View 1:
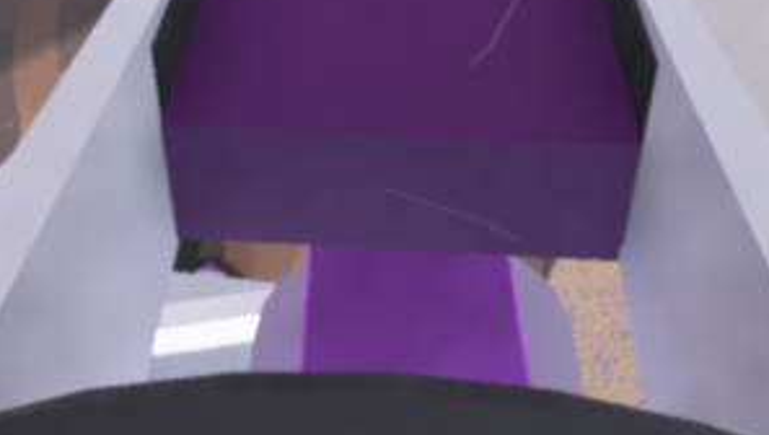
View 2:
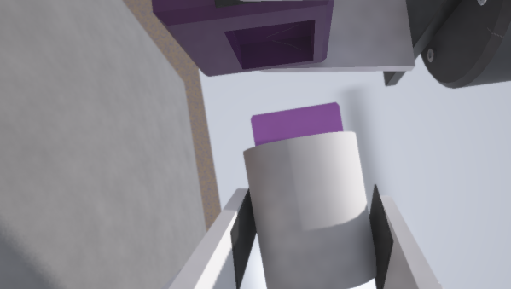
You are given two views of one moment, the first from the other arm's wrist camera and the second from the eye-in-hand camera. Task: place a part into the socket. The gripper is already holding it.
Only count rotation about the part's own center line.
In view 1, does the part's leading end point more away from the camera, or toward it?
toward
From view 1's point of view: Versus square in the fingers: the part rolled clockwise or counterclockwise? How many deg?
counterclockwise, 5°
